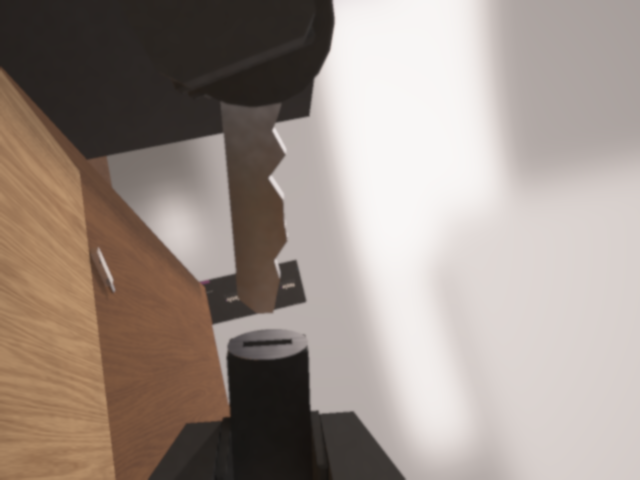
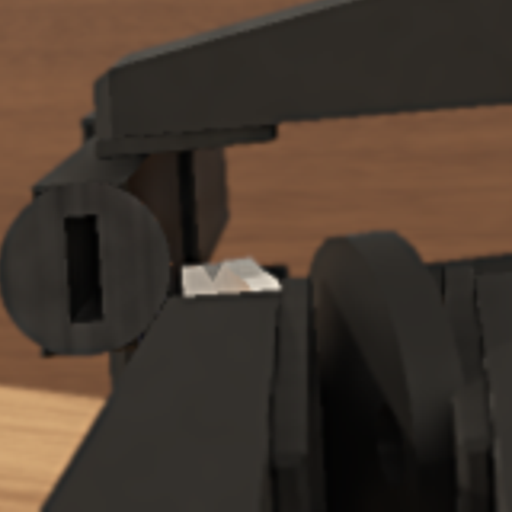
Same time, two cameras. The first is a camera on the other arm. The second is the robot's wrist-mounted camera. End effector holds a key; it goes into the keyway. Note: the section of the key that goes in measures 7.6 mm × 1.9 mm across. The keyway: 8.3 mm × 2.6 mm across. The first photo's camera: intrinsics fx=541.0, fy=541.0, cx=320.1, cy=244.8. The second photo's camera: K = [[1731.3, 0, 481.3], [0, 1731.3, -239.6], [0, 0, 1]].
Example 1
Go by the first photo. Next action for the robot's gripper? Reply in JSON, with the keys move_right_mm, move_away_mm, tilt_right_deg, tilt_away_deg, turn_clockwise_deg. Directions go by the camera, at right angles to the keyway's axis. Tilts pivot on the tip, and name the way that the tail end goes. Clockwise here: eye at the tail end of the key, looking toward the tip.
{"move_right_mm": 0.1, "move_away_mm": 9.7, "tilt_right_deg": 0, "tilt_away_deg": 20, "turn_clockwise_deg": -1}
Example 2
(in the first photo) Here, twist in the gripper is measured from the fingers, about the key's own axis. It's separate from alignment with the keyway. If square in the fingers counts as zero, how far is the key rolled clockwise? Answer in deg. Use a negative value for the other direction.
-0.1
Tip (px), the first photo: (265, 309)
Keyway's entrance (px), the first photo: (267, 343)
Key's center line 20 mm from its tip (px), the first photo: (258, 186)
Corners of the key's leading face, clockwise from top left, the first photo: (257, 306), (273, 305), (273, 313), (257, 314)
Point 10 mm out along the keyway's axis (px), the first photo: (265, 285)
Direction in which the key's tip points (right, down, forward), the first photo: [-0.01, 0.85, 0.52]
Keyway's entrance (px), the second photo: (83, 268)
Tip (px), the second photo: (195, 281)
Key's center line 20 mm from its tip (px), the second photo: (272, 336)
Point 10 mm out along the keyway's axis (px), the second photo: (60, 297)
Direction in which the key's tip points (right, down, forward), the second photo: [-0.39, 0.10, 0.91]
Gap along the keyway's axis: 9.1 mm
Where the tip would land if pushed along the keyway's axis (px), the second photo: (207, 256)
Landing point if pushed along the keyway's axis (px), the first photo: (268, 367)
